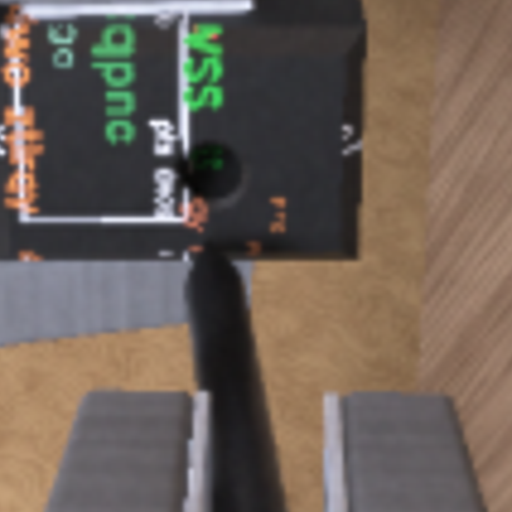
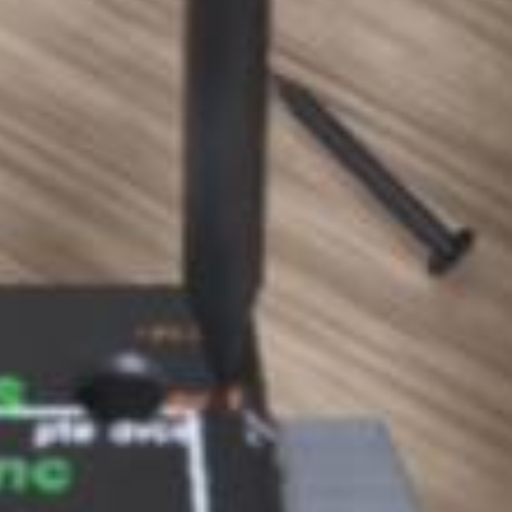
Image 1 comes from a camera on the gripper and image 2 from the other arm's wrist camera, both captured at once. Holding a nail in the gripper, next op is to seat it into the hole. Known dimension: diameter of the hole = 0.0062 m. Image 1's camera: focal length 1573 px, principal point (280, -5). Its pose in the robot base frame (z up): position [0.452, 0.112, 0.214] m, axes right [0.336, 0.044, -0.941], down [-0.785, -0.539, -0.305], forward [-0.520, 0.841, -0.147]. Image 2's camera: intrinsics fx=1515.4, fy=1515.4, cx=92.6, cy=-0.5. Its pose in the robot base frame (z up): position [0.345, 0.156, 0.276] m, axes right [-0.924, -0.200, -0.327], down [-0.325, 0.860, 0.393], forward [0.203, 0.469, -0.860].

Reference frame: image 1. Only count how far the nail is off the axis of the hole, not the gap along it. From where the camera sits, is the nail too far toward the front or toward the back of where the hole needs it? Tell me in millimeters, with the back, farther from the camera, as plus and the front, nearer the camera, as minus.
+7.1 mm

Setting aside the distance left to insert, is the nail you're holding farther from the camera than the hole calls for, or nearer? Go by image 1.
Farther

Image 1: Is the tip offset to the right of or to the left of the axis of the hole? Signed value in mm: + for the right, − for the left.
-0.1

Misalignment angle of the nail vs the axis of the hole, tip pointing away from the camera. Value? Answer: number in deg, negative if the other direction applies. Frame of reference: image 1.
1
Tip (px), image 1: (207, 242)
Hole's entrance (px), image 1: (210, 176)
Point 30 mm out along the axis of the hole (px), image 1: (205, 351)
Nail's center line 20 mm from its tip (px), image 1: (225, 355)
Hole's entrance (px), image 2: (122, 389)
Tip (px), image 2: (220, 385)
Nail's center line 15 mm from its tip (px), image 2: (224, 198)
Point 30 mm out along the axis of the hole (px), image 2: (125, 13)
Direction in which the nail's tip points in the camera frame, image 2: [0.01, 0.94, 0.33]
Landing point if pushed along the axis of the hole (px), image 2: (220, 392)
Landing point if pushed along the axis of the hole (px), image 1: (207, 239)

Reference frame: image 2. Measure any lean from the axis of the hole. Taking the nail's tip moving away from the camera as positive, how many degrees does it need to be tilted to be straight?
5°
